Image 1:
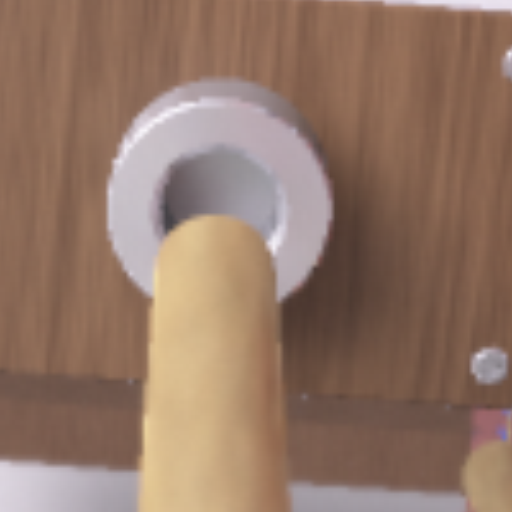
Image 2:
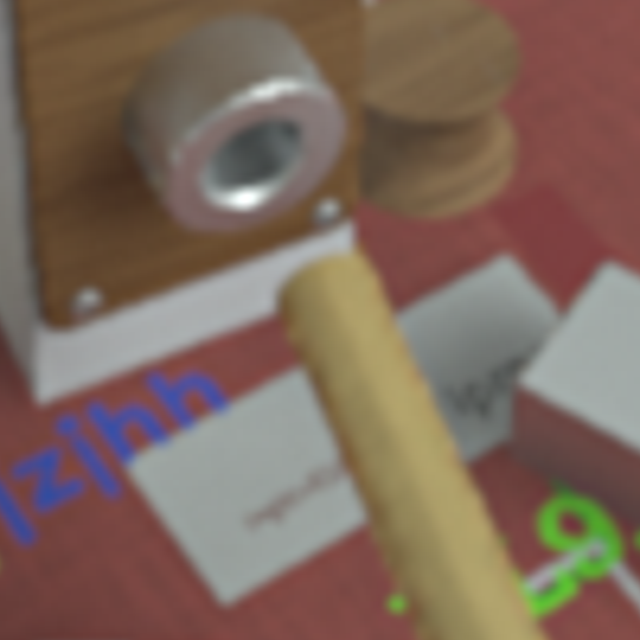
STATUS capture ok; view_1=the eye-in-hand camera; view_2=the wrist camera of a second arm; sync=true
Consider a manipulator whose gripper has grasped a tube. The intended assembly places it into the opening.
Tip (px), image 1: (215, 271)
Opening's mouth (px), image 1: (219, 211)
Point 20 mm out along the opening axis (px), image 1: (216, 257)
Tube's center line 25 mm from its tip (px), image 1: (215, 372)
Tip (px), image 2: (323, 286)
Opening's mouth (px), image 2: (257, 161)
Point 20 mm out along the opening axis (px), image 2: (329, 277)
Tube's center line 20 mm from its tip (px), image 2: (384, 424)
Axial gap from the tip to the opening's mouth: 20.9 mm
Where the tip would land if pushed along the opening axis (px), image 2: (247, 164)
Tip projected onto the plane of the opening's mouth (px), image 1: (218, 222)
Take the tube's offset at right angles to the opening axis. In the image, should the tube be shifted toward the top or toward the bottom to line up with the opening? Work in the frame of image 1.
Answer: Toward the top
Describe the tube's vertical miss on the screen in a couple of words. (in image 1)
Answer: Too far down
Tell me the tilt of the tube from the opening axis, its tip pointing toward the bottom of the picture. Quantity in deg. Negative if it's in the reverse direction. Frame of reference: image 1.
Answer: -6
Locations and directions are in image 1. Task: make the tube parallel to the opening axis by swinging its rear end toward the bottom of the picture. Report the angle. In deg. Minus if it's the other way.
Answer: -6
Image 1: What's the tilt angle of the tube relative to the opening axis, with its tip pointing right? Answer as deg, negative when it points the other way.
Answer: -1
